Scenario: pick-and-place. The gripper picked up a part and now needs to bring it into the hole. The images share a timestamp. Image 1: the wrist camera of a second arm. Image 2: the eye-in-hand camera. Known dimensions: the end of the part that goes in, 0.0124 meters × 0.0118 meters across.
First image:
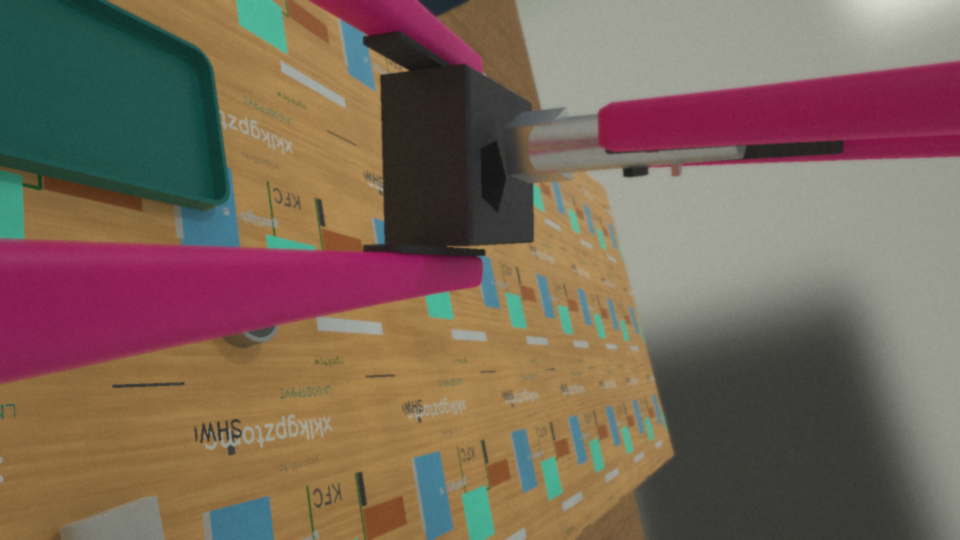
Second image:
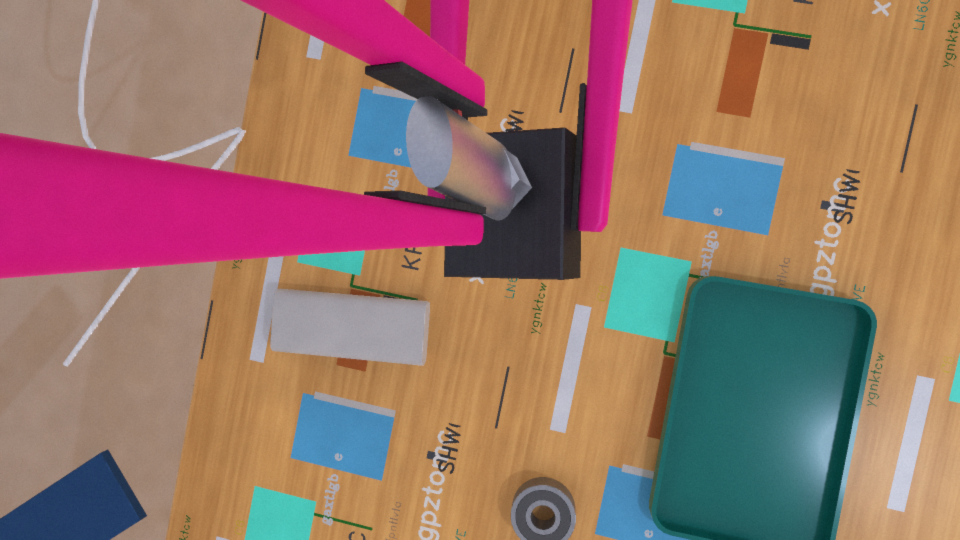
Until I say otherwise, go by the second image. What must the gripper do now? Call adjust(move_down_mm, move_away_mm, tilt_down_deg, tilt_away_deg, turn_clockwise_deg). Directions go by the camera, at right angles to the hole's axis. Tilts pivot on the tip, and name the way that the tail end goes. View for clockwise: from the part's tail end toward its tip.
adjust(-1.3, 5.2, 5, -2, 11)
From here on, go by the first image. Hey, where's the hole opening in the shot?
[492, 175]
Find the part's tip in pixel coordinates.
[517, 149]
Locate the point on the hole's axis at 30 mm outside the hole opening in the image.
[674, 165]
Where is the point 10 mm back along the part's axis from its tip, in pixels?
[571, 144]
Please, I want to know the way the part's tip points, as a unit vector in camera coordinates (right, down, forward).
[-0.88, 0.00, 0.47]
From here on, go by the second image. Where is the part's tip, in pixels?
[504, 185]
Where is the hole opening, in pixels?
[491, 175]
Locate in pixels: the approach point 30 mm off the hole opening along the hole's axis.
[430, 155]
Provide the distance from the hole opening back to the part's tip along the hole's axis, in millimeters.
3.5 mm
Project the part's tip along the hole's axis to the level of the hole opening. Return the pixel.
[510, 187]
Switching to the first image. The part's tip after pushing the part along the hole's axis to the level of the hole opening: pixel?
[498, 150]
